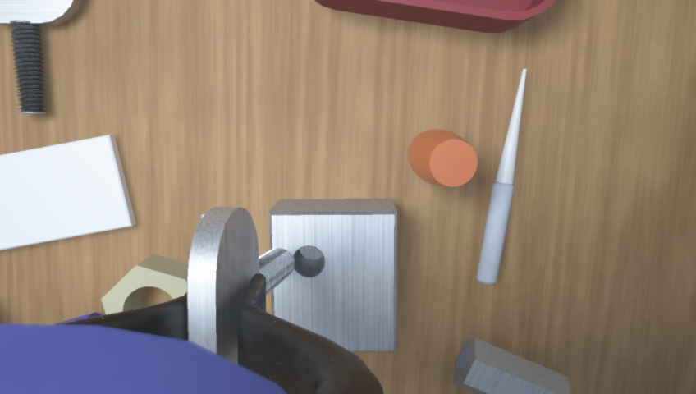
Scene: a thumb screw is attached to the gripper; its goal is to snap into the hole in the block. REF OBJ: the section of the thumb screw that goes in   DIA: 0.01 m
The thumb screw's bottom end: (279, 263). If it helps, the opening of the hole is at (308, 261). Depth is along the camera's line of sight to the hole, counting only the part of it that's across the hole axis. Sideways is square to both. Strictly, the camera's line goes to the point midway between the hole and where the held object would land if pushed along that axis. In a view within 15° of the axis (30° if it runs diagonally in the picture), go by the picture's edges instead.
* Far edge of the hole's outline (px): (303, 276)
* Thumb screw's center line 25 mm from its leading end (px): (255, 279)
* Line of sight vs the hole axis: 15.8 degrees
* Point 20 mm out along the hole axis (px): (303, 279)
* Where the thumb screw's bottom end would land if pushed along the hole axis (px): (284, 253)
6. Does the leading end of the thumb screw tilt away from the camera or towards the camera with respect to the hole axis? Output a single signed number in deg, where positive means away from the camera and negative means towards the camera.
+2.1
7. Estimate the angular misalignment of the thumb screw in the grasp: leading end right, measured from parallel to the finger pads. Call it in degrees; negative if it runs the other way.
+7.4
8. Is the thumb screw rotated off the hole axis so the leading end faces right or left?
Right
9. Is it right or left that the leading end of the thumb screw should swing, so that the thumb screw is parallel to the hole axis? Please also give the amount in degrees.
8.5 degrees left
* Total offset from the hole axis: 9 mm
